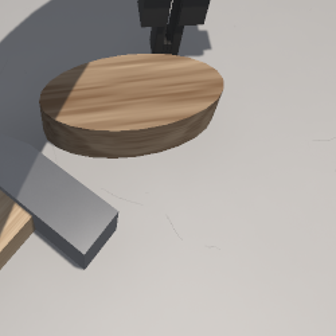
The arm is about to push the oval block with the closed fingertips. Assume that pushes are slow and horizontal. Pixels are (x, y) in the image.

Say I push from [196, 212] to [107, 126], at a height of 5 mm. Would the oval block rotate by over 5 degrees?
Yes
